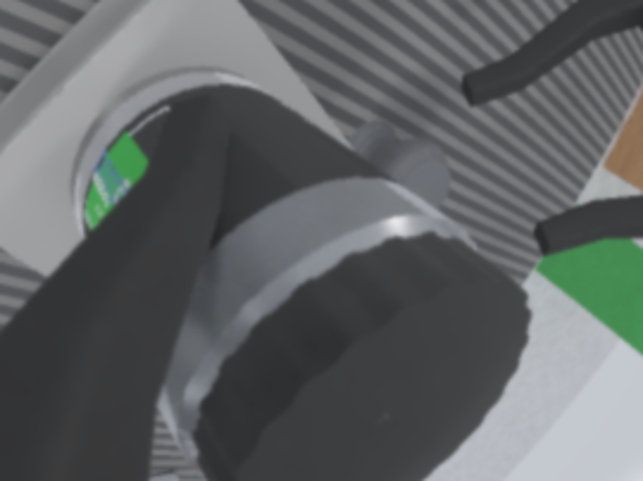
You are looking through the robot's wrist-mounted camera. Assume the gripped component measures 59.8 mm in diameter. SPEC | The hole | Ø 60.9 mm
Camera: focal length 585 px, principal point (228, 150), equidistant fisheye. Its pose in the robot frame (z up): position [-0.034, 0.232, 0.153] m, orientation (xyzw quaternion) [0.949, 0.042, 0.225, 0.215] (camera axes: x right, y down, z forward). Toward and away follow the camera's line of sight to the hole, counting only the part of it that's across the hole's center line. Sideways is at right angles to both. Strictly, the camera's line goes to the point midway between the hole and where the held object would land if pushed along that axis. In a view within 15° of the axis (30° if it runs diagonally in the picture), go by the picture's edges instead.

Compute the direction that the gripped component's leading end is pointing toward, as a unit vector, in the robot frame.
[-0.01, -0.03, -1.00]
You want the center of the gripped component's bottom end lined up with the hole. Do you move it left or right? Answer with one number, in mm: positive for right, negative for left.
+0.1
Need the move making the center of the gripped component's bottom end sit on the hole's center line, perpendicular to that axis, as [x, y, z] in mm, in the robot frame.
[1.4, -1.6, 0.0]
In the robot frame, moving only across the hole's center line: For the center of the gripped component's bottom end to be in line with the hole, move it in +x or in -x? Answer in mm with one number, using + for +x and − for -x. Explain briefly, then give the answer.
Move right ≈ 0.1 mm, along [0.76, 0.65, 0.00]
Move away from the camera ≈ 2.1 mm, along [0.65, -0.76, 0.00]
x: 0.1 × 0.76 + 2.1 × 0.65 = 1.4 mm
Answer: +1.4
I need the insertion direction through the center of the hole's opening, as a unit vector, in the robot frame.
[0.00, 0.00, -1.00]
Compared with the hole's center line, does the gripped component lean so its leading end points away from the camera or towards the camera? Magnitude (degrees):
1° away
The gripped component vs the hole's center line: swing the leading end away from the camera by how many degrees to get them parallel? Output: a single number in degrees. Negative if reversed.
-1
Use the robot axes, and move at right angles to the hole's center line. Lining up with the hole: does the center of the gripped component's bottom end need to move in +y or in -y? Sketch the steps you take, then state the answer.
Move right ≈ 0.1 mm, along [0.76, 0.65, 0.00]
Move away from the camera ≈ 2.1 mm, along [0.65, -0.76, 0.00]
y: 0.1 × 0.65 + 2.1 × -0.76 = -1.5 mm
Answer: -y
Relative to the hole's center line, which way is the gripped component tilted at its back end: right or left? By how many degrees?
1° right
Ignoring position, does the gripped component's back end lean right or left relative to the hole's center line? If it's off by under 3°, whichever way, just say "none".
none
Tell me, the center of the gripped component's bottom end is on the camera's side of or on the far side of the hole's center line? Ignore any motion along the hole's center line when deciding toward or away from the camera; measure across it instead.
camera's side
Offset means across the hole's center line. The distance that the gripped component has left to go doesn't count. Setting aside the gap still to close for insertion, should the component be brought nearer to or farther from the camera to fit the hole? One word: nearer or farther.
farther
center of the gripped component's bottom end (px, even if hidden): (190, 184)
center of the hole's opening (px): (184, 176)
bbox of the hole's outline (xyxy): [71, 66, 286, 270]
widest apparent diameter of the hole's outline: 229 px
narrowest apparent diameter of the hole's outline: 188 px
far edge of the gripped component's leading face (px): (238, 248)
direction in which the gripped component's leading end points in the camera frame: [-0.42, -0.40, 0.81]
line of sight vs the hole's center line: 35°
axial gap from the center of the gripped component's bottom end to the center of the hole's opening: 7.0 mm
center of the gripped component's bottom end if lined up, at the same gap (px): (194, 189)
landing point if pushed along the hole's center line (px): (180, 171)
